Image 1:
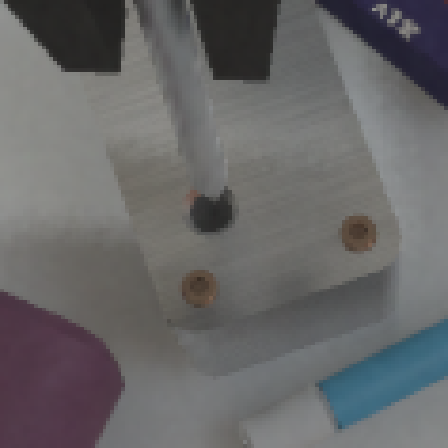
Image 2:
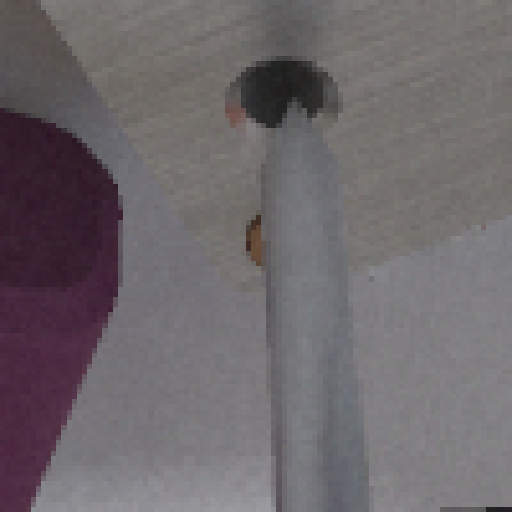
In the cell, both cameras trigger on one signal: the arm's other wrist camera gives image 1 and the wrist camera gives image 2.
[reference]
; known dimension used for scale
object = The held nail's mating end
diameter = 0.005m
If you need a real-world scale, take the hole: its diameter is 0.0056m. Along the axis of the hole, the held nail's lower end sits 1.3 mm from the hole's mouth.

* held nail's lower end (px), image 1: (215, 199)
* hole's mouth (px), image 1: (210, 209)
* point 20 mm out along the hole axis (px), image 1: (189, 145)
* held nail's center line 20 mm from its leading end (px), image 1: (195, 129)
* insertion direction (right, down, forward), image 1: [-0.01, 0.17, 0.99]
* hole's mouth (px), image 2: (282, 104)
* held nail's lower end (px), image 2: (294, 104)
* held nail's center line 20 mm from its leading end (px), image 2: (309, 305)
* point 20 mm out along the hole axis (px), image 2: (296, 310)
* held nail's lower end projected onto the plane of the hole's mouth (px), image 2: (294, 92)
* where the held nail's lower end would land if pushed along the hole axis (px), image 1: (216, 203)

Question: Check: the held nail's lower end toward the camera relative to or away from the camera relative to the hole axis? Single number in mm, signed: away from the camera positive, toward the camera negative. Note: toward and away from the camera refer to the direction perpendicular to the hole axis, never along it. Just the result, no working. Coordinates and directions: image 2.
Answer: -0.9

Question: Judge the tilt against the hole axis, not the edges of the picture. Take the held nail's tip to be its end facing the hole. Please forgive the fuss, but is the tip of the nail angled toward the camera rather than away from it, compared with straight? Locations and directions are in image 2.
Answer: No

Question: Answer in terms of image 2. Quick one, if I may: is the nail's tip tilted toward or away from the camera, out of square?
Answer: Away

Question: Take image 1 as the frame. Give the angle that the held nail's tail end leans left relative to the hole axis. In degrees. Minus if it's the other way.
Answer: -0.6
